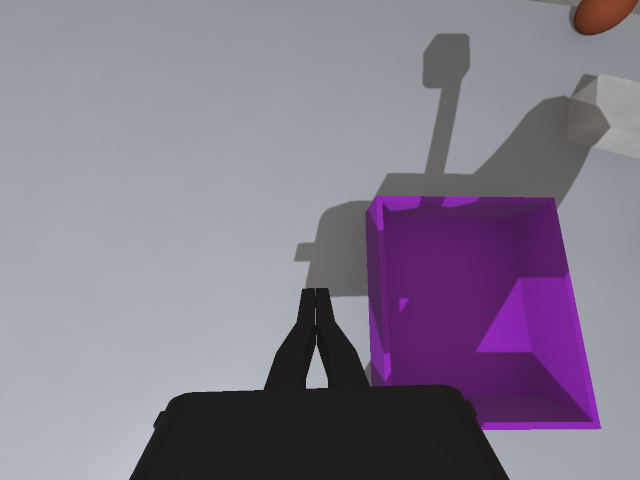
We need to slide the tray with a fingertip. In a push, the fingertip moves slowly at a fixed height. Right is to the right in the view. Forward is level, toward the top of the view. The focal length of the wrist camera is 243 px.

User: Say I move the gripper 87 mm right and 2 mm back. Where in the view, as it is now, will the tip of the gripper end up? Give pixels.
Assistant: [442, 302]

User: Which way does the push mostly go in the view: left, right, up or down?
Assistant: right

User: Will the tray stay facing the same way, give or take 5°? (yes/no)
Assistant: yes
